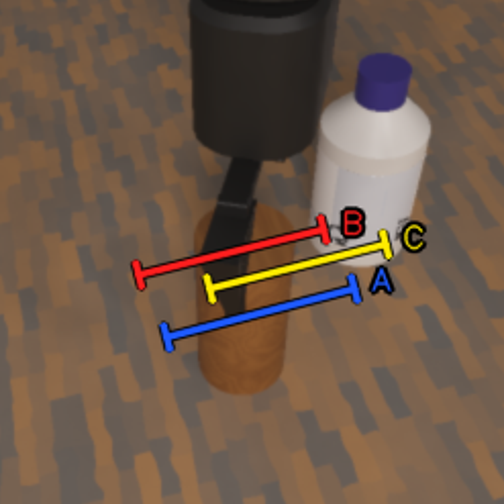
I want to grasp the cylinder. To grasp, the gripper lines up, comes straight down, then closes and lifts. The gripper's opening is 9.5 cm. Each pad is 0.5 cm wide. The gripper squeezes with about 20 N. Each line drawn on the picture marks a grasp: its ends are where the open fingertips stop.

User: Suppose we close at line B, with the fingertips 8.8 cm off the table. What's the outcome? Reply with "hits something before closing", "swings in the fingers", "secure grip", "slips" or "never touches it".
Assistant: secure grip
